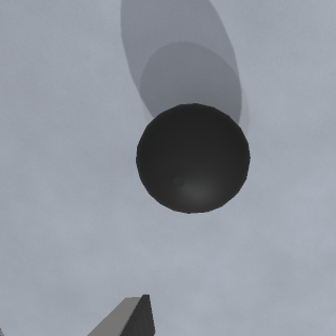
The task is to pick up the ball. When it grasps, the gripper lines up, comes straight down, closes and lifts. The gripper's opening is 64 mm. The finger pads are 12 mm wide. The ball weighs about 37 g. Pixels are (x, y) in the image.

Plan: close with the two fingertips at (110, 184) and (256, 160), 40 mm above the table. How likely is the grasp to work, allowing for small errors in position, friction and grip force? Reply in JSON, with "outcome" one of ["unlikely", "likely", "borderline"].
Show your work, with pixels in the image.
Way in: clear.
The fingers overlap it by 9 mm from their tips.
They meet a corner or a slope.
That's too steep for friction to hold.
Answer: {"outcome": "unlikely"}
